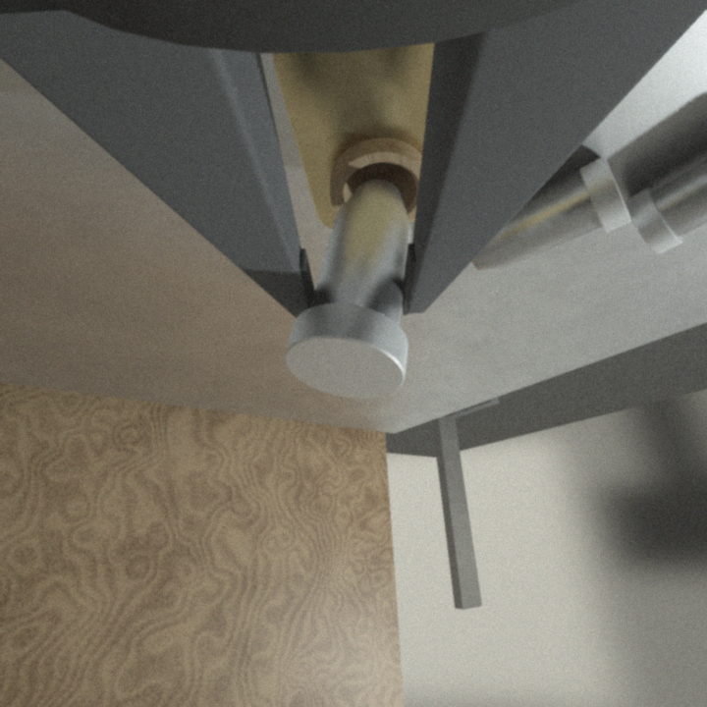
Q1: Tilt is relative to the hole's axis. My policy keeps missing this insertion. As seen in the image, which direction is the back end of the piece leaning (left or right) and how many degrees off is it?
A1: Left, 10 degrees

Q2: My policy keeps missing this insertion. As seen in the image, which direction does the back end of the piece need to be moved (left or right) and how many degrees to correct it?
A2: Right, 10 degrees

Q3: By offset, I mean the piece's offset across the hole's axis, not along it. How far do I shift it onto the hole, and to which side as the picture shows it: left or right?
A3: 1 mm to the right

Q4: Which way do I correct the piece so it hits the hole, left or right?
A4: right

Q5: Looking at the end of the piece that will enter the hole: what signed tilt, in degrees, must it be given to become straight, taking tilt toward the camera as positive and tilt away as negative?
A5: 8°

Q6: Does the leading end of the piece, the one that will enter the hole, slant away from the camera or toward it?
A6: away

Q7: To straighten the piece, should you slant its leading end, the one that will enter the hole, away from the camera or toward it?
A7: toward

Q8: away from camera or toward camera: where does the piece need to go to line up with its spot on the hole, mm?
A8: away from camera, 3 mm
